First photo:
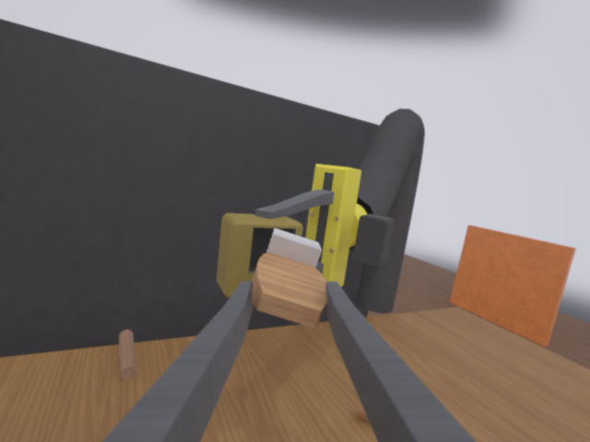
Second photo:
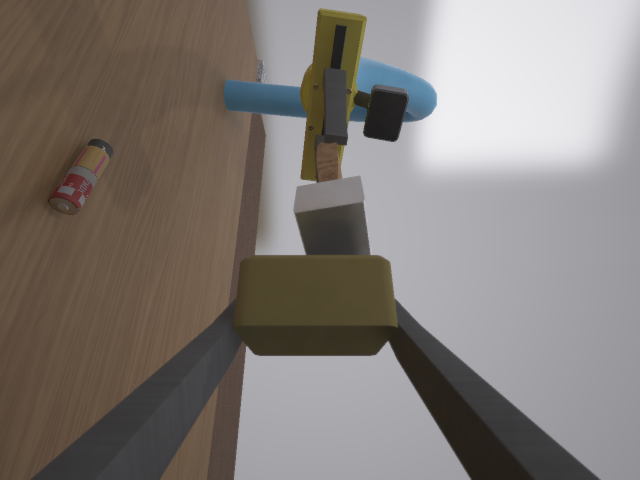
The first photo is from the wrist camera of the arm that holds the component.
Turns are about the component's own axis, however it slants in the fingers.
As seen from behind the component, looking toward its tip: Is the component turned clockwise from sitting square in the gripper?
Yes
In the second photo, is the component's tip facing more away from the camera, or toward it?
Toward
